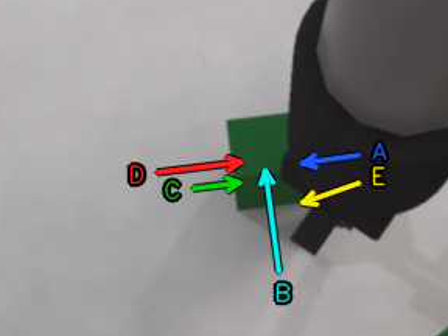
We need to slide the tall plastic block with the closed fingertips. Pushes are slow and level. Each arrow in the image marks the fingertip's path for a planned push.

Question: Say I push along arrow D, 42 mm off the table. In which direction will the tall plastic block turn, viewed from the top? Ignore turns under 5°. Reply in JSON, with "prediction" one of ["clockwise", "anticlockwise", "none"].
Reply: {"prediction": "none"}
